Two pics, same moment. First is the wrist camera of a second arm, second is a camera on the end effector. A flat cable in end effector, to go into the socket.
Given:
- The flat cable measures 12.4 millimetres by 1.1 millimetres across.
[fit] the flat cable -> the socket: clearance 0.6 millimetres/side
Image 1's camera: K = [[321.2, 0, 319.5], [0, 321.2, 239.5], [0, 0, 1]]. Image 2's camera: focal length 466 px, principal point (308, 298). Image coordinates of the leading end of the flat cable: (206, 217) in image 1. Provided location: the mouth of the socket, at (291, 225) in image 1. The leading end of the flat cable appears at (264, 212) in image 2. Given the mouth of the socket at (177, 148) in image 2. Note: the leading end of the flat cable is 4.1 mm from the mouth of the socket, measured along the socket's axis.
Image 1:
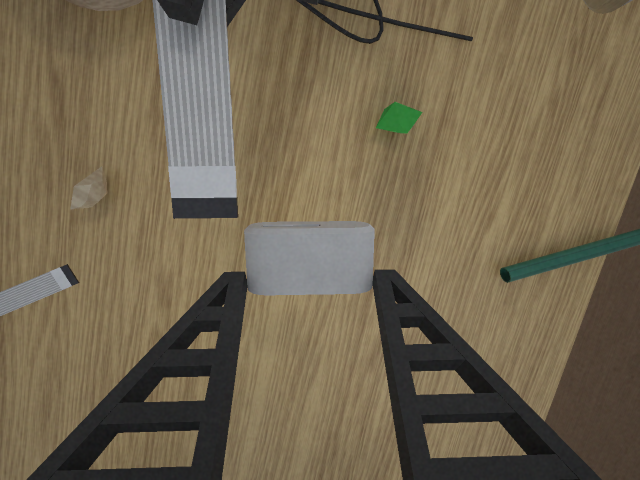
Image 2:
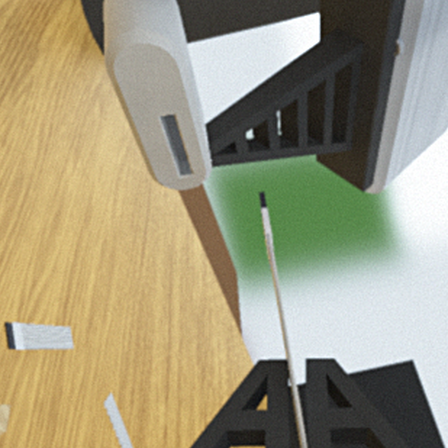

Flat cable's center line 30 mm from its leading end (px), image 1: (193, 52)
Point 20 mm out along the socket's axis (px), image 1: (289, 139)
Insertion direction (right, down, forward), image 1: [0.00, 0.97, 0.23]
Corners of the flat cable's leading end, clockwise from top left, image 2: (258, 192), (264, 191), (268, 230), (264, 231)
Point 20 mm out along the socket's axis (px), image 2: (188, 239)
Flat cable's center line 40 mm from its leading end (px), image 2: (296, 402)
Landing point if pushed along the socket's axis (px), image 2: (260, 197)
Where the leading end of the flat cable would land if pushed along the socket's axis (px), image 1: (207, 238)
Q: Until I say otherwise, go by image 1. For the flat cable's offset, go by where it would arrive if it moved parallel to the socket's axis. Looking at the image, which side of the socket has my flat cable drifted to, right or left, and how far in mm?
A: Left, 18.1 mm
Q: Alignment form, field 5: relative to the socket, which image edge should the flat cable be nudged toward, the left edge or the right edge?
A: Right edge
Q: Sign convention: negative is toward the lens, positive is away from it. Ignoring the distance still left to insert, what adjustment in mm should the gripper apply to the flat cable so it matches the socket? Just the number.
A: 10.3
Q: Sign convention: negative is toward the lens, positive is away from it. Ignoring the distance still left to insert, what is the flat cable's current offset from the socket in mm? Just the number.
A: -10.3
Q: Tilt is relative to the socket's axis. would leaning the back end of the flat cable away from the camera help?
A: no
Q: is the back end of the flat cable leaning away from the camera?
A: yes
